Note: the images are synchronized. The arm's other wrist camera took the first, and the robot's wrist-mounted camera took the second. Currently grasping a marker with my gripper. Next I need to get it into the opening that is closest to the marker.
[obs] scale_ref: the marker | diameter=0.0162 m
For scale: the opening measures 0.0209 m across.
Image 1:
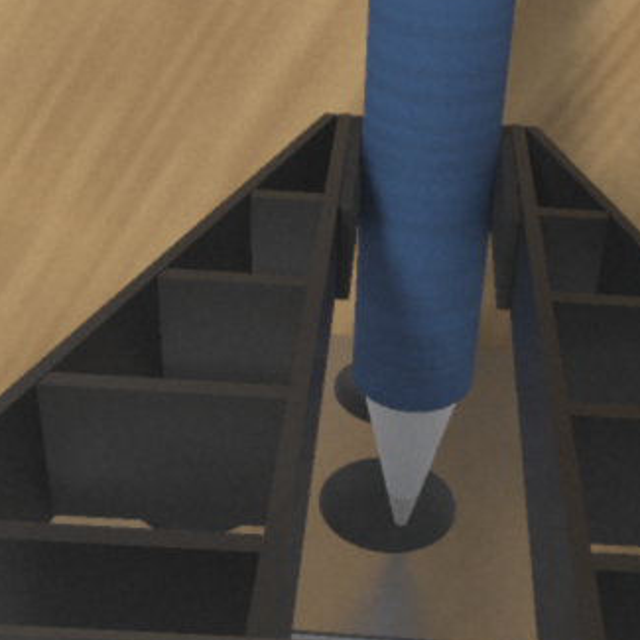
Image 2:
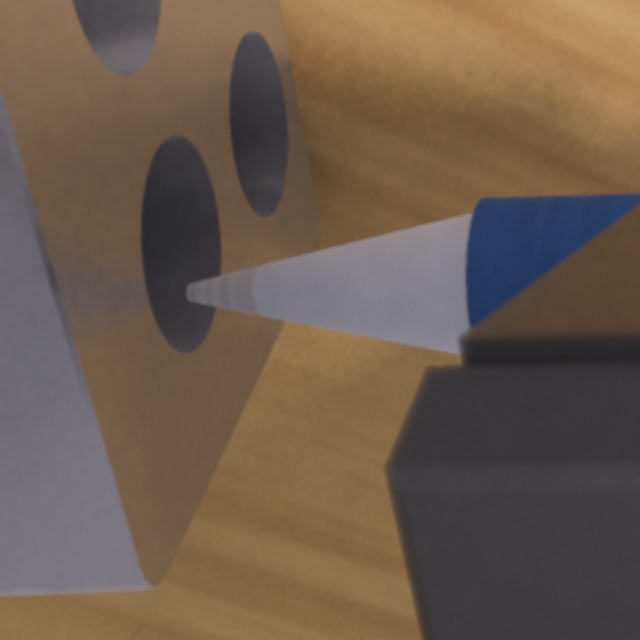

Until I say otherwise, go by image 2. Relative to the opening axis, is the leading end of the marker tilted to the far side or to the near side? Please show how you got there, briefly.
If it were straight, the marker would be seen about 70° from end-on
It's seen about 66° from end-on
Its tail end leans 70 - 66 = 4° to the near side, so its leading end points to the far side
Final answer: Far side
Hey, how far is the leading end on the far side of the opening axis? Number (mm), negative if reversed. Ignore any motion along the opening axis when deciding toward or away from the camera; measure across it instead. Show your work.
Image 2: leading end at (190, 292), opening at (184, 244)
Image 1: leading end at (401, 521), opening at (387, 502)
Let g be the gap along the axis, d the offset away from image 2's camera, and s the offset downward in image 2
s ≈ 4.5 mm
In image 2 it looks 0.4 mm out along the axis: 0.94 g + 0.34 d - 0.01 s = 0.4
In image 1 it looks 2.2 mm across the axis (right is positive): 0.44 d + 0.9 s = 2.2
Solving: g = 2.0 mm, d = -4.2 mm
Final answer: -4.2
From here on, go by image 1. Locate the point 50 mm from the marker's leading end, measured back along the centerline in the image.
(423, 231)
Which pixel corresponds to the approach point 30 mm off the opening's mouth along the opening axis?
(407, 336)
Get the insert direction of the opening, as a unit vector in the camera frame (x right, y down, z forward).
[-0.11, 0.89, 0.44]
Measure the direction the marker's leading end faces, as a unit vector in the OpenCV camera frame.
[-0.07, 0.86, 0.50]
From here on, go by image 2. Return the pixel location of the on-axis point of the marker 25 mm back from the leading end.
(457, 285)
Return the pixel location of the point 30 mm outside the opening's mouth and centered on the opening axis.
(500, 236)
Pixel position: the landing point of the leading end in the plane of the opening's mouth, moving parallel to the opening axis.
(168, 293)
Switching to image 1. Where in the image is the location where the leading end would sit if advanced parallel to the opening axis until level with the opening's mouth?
(399, 532)
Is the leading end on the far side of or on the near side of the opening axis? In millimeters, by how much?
Near side, 5.9 mm
